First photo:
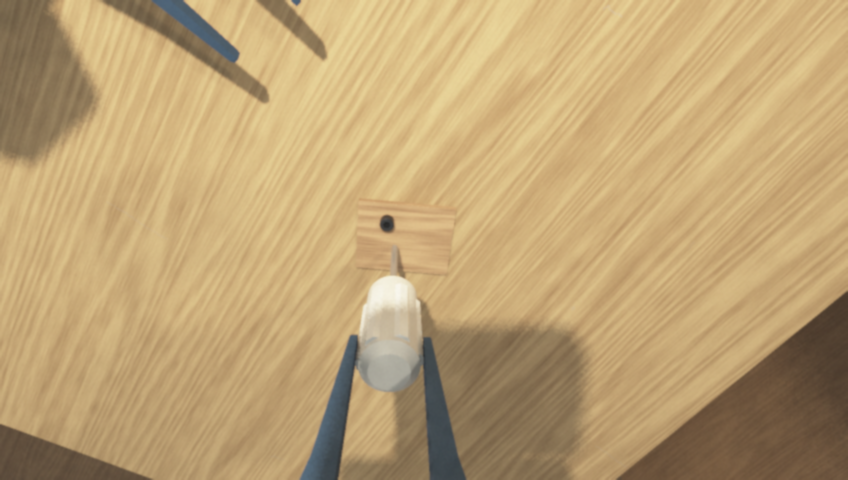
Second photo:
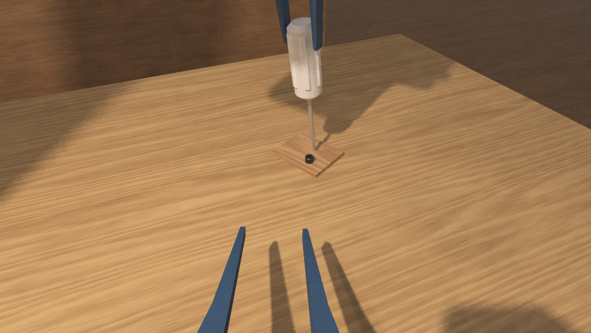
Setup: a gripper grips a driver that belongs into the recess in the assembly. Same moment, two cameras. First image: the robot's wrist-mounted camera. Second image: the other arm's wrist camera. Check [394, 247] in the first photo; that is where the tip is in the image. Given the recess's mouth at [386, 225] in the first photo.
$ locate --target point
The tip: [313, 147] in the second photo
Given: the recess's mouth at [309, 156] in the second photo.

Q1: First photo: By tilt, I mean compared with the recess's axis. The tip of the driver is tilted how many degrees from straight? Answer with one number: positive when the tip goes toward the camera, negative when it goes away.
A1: -6°
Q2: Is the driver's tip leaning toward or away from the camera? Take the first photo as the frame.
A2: It's leaning away from the camera.
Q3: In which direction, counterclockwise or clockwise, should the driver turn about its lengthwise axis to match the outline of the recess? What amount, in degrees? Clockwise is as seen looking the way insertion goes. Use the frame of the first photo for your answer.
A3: Can't tell exactly from this view: somewhere between 20° clockwise and 19° counterclockwise. A closer look or another angle would help.
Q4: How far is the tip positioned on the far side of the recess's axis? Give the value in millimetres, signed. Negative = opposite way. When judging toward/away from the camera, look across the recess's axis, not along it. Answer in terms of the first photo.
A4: 11.0
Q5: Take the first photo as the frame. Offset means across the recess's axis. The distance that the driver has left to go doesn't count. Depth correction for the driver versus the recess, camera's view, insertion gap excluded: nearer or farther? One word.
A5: nearer
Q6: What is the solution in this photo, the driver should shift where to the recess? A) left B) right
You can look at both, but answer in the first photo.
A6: A
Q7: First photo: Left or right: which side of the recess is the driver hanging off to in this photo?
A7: right
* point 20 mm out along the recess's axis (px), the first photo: [384, 245]
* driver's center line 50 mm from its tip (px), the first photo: [392, 295]
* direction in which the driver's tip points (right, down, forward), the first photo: [-0.04, -0.36, 0.93]
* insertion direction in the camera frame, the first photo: [-0.01, -0.46, 0.89]
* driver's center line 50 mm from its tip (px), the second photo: [308, 93]
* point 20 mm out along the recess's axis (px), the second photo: [309, 135]
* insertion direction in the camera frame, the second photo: [0.03, 0.76, 0.65]
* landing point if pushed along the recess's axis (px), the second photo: [313, 147]
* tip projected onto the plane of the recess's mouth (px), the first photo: [394, 246]
